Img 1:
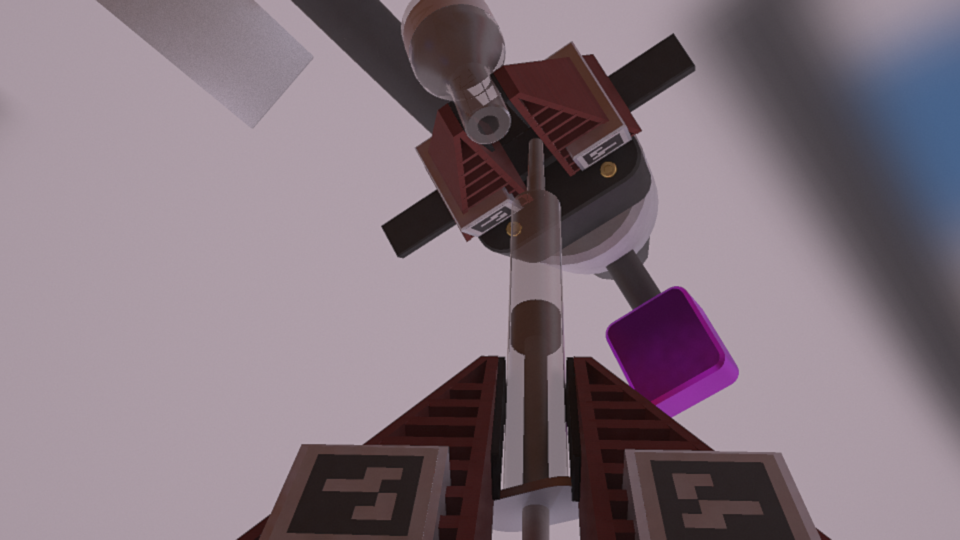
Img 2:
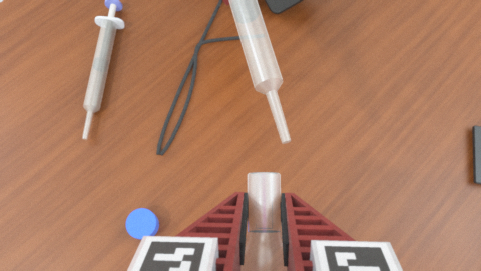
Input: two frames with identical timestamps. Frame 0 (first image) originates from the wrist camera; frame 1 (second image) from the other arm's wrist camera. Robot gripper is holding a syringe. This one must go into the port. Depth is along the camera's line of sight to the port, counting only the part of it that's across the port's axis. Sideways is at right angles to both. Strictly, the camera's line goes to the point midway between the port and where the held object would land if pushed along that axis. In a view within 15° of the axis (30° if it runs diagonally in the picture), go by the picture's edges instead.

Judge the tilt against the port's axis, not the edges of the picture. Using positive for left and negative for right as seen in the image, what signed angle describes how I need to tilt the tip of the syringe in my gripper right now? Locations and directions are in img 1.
16.0°
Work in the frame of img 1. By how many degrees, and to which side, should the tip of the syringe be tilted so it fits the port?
16.0° to the left
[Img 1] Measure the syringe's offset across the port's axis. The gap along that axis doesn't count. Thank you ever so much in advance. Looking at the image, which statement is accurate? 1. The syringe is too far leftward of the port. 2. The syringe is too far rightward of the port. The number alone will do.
2
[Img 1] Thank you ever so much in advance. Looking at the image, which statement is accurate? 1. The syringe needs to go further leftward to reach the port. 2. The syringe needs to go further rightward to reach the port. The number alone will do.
1
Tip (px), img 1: (535, 143)
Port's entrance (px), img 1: (488, 125)
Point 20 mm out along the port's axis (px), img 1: (511, 178)
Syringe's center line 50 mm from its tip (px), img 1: (535, 319)
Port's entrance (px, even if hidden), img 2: (264, 173)
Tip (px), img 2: (286, 141)
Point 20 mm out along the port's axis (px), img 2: (263, 114)
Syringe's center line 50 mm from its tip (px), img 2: (246, 13)
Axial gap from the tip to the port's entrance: 9.8 mm
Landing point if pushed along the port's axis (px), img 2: (287, 172)
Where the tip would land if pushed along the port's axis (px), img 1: (523, 119)
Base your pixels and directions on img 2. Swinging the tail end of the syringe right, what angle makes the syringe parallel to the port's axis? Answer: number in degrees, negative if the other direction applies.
15.3
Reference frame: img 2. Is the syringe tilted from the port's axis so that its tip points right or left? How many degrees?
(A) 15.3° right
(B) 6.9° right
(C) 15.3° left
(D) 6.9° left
A
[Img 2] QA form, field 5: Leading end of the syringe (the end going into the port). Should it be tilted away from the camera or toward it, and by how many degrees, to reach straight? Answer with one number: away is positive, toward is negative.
6.1°
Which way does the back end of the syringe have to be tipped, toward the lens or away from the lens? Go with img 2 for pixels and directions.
Toward the lens
